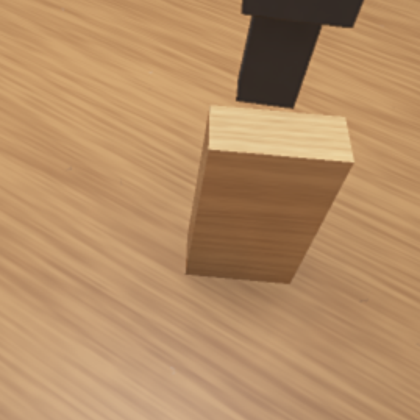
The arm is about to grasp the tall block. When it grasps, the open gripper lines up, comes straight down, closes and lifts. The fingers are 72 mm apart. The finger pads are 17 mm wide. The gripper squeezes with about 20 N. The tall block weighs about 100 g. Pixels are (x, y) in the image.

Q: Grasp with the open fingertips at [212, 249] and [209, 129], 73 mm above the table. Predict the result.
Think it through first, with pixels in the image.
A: Way in: clear.
The fingers overlap it by 33 mm from their tips.
Width at the pads: 26 mm
Once gripped, the pads press on it head-on.
Weight: about 100 g
Center of mass: [254, 206], 26 mm horizontally from the middle of where it's gripped
The pads can hold that.
Answer: It's held firmly, and lifts cleanly.
